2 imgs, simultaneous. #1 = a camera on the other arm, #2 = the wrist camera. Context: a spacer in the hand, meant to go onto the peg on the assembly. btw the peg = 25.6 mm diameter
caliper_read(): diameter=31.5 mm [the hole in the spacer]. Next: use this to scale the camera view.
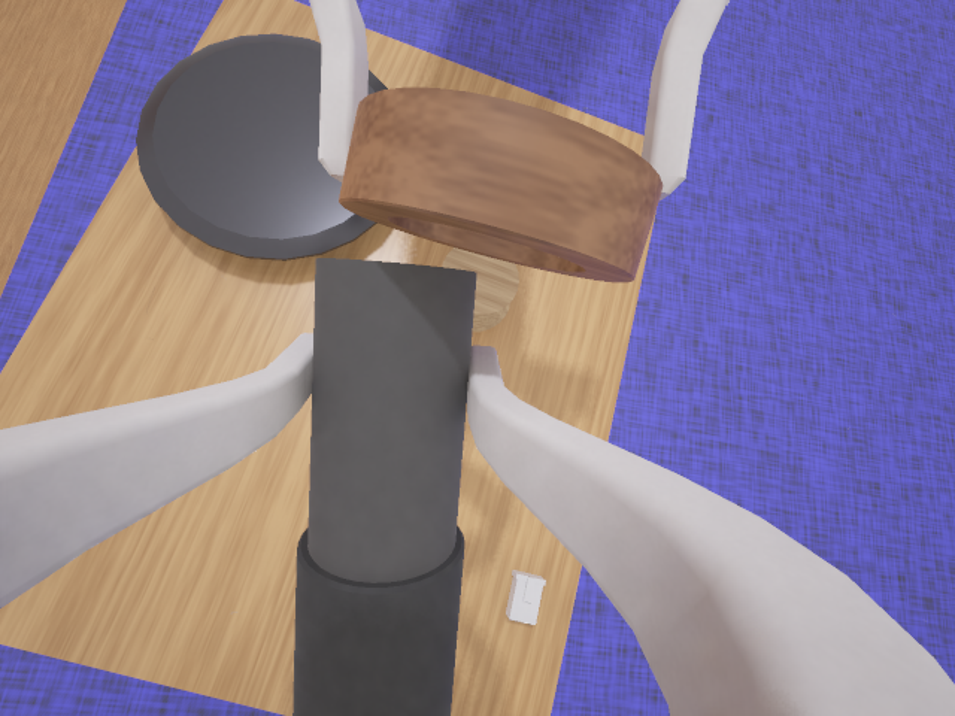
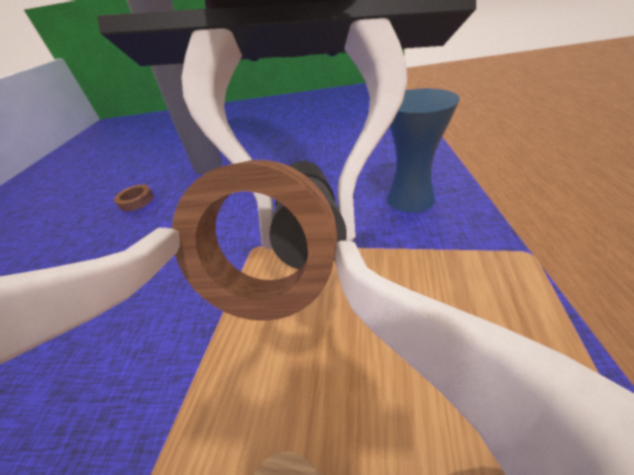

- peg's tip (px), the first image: (398, 266)
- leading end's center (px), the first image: (486, 246)
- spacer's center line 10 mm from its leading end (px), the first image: (503, 181)
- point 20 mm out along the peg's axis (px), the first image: (405, 136)
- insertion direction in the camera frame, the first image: [-0.08, 0.99, 0.14]
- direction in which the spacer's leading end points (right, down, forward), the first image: [-0.25, 0.96, 0.15]
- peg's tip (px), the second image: (308, 235)
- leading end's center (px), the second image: (264, 234)
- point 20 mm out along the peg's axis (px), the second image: (310, 260)
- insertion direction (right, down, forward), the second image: [-0.05, -0.33, 0.94]
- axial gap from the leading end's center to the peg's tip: 4 mm
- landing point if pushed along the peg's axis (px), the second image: (265, 230)
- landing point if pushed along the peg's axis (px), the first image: (484, 272)

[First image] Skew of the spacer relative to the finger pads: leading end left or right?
left

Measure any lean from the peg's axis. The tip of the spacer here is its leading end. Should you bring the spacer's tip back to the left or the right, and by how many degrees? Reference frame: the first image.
The right, 10°

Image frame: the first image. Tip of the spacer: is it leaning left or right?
Left.

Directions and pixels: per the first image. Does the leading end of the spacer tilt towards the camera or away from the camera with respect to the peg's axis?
away

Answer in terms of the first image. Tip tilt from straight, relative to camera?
2° away from the camera.

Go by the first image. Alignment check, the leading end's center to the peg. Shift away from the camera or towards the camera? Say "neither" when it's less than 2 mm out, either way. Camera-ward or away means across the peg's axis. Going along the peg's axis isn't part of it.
away

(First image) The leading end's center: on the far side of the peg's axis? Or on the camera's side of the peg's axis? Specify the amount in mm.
camera's side, 3 mm

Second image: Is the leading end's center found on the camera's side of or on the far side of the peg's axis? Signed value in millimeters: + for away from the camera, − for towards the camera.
0

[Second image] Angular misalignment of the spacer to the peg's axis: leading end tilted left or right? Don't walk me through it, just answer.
right

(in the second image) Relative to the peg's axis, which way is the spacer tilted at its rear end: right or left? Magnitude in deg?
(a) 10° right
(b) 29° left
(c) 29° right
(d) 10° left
d
